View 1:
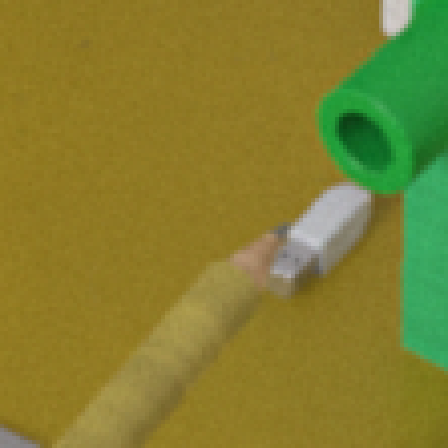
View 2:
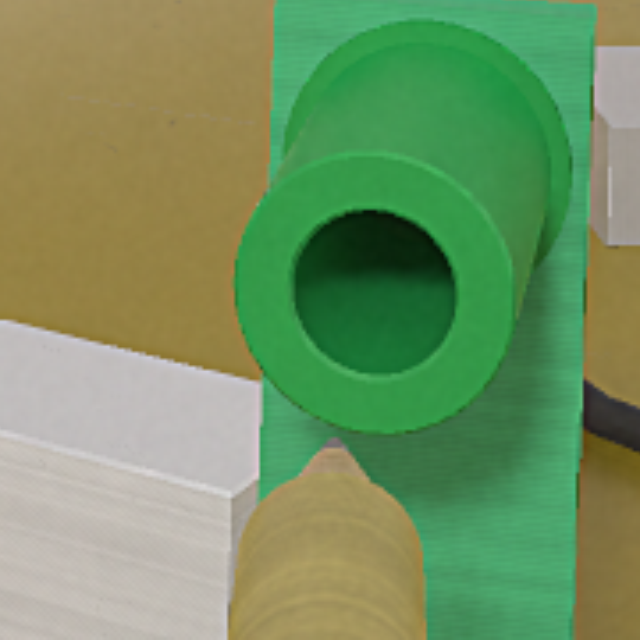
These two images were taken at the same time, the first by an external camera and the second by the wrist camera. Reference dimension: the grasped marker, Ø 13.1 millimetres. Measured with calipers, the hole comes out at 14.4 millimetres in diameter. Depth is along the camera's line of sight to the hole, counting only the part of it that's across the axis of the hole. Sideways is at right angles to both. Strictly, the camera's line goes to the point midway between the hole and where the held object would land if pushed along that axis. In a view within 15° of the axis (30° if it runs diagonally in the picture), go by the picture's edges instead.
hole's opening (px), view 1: (363, 143)
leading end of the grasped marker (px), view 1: (287, 225)
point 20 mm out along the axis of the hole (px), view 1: (303, 197)
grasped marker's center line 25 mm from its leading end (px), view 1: (224, 299)
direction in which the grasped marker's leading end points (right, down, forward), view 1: [0.53, -0.66, 0.53]
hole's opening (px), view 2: (373, 294)
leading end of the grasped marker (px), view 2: (334, 446)
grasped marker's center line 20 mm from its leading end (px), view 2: (330, 555)
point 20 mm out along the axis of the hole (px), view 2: (337, 383)
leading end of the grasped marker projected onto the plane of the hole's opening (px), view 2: (383, 321)
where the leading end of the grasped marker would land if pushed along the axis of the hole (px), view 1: (367, 153)

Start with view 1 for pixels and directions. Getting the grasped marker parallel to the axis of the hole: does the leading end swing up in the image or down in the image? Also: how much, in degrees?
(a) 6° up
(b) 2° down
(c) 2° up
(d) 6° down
d

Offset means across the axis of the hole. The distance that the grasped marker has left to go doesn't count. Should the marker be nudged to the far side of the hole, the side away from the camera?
No

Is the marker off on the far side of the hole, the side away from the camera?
Yes

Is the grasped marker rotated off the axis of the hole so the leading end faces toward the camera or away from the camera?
away

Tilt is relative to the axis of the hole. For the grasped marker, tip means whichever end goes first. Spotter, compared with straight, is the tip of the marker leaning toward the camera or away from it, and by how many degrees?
Away from the camera, 6°

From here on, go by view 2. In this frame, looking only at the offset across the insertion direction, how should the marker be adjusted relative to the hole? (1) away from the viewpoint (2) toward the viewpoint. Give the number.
2

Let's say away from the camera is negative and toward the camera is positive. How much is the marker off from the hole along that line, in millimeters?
-1.8 mm

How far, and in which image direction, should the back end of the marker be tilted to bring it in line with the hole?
7° to the left

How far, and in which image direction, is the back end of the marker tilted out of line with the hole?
7° to the right
